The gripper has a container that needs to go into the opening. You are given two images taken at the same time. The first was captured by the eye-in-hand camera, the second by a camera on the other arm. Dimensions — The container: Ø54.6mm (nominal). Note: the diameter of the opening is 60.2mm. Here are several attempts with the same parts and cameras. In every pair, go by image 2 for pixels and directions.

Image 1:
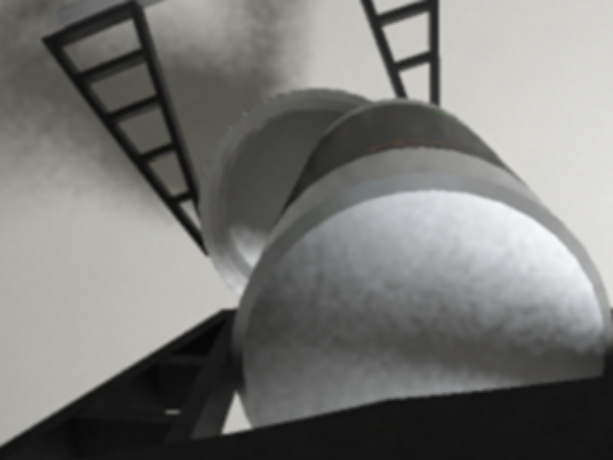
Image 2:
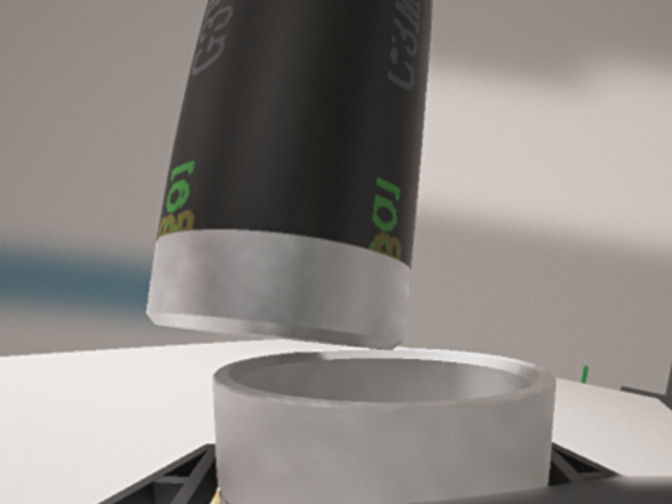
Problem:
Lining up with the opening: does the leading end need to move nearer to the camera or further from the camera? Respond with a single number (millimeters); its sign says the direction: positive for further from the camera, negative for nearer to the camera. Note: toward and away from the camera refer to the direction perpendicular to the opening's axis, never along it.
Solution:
-4.1
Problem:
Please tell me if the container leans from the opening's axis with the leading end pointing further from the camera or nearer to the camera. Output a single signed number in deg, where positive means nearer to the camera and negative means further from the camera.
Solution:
7
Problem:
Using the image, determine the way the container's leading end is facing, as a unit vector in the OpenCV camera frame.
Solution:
[-0.11, 0.99, 0.01]

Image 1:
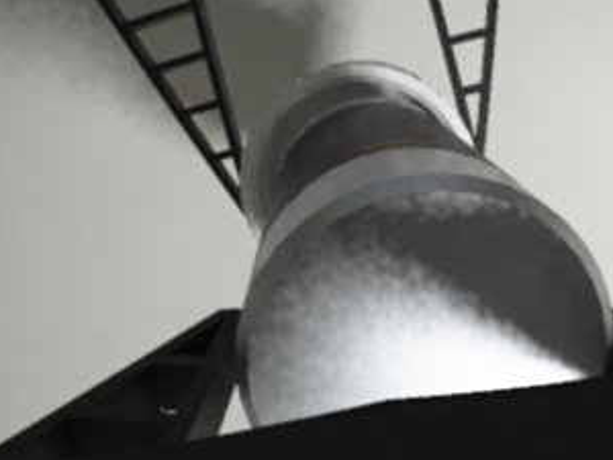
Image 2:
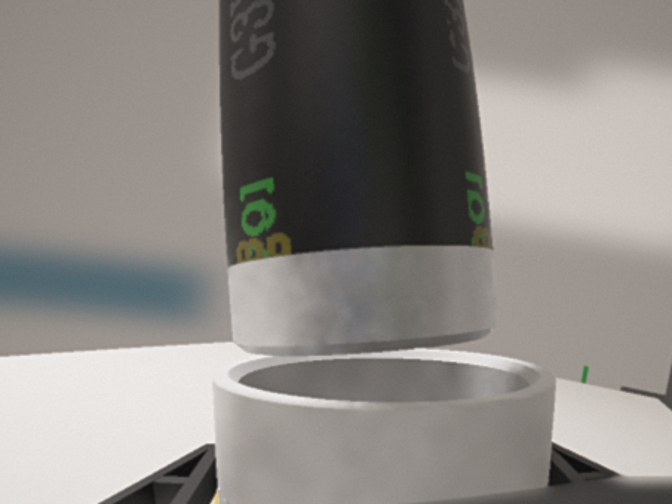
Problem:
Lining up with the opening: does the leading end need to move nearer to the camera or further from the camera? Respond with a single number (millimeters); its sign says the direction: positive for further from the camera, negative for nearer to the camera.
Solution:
-1.7
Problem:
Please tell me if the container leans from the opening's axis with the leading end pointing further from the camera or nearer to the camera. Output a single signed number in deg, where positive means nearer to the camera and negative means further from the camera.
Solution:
1
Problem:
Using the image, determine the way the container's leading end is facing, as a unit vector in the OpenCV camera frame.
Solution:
[0.07, 0.99, 0.11]

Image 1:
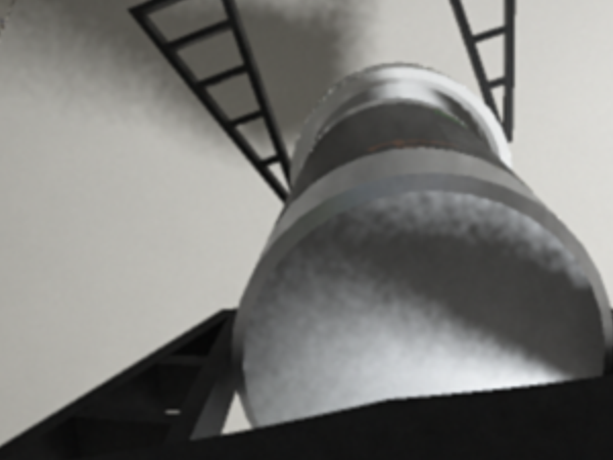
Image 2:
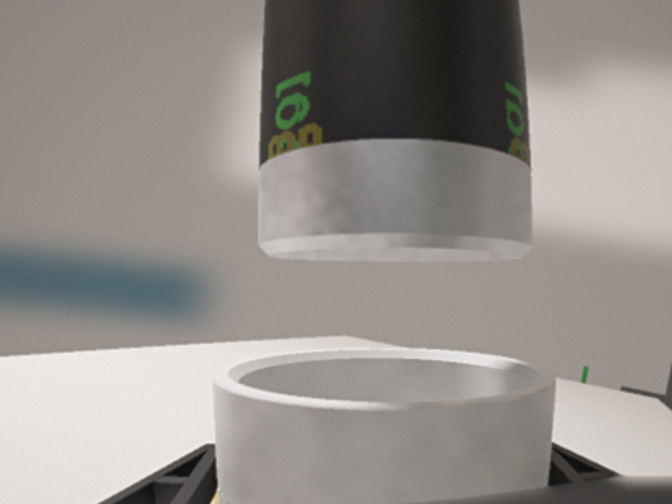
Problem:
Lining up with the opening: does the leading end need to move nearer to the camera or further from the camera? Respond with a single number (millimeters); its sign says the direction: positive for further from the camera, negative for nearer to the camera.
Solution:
1.3
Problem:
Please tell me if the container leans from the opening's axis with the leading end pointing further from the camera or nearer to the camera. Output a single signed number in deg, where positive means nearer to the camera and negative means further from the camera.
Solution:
0
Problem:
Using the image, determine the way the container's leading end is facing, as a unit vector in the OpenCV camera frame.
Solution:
[0.00, 0.99, 0.13]

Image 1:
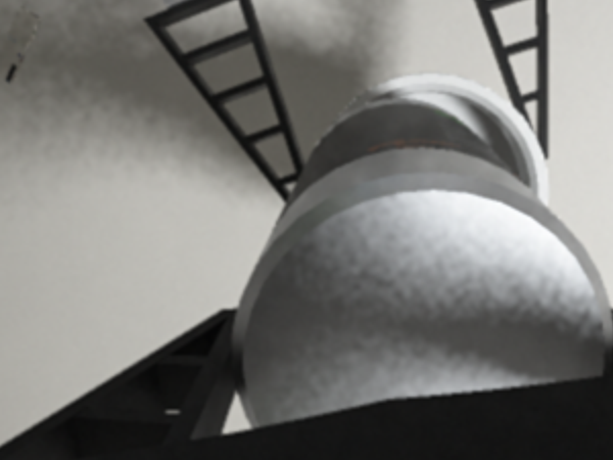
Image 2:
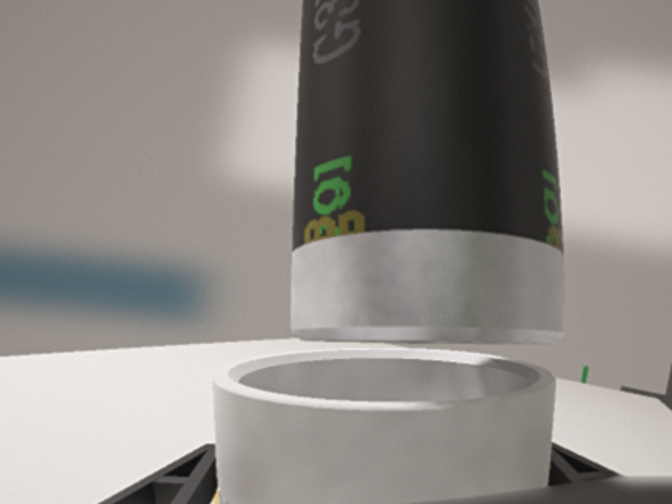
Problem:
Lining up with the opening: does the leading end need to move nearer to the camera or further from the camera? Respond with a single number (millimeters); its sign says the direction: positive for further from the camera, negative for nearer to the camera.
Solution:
2.5
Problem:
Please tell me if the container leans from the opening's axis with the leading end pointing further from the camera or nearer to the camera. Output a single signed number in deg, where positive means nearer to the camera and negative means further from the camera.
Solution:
7
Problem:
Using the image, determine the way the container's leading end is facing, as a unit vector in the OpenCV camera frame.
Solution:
[-0.01, 1.00, 0.01]

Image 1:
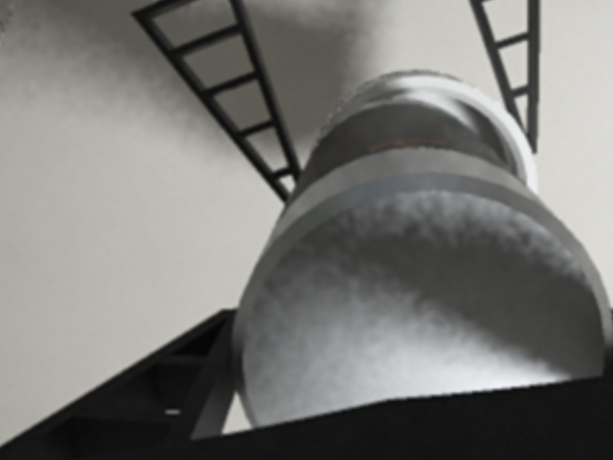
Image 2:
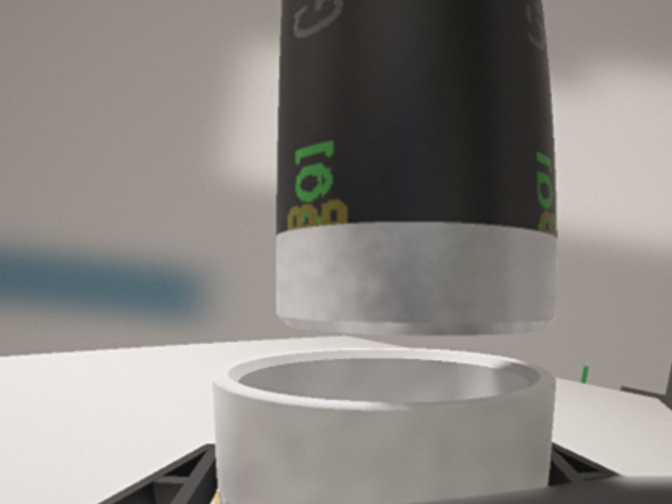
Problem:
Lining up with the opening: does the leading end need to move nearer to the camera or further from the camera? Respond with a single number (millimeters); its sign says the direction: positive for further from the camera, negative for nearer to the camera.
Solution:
3.9
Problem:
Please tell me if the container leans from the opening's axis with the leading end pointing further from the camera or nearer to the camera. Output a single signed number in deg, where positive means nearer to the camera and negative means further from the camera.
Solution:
0
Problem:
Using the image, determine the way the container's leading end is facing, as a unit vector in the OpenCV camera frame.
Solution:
[0.00, 0.99, 0.13]
